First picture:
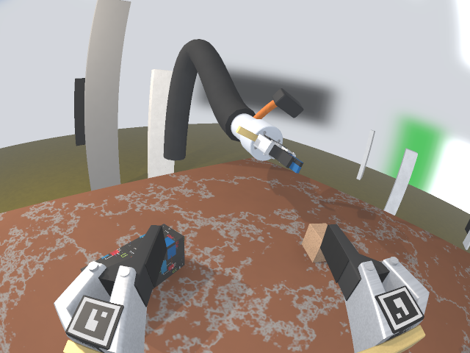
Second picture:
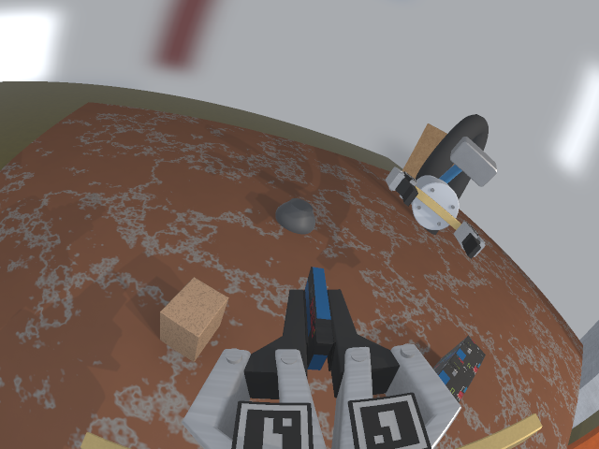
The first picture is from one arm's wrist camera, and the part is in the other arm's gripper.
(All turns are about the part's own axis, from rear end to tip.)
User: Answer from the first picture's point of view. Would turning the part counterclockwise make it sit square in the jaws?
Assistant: No
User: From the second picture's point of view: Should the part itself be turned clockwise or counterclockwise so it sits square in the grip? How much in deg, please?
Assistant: 10° counterclockwise
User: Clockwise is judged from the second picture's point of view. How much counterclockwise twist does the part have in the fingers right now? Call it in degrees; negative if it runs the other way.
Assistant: -10
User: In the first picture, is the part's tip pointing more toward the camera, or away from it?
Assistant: Toward
